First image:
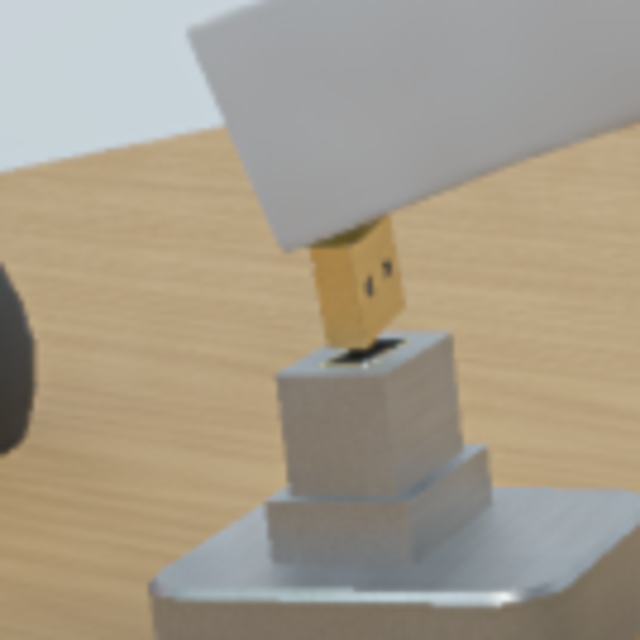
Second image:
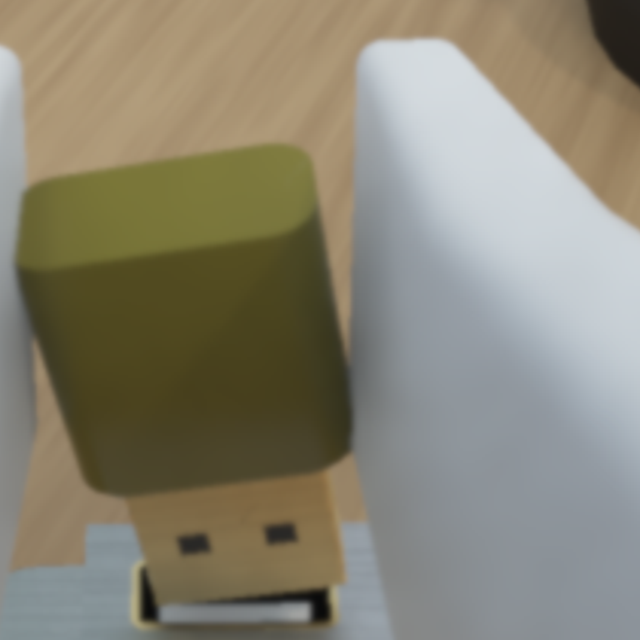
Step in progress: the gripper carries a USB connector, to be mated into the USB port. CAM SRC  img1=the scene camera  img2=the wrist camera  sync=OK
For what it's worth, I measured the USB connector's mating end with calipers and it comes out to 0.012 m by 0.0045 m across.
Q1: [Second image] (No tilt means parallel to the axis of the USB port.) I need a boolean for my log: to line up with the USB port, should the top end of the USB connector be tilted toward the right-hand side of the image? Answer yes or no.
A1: yes

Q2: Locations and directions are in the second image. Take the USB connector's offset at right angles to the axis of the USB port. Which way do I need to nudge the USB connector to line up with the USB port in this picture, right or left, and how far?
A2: Left, 1.0 mm
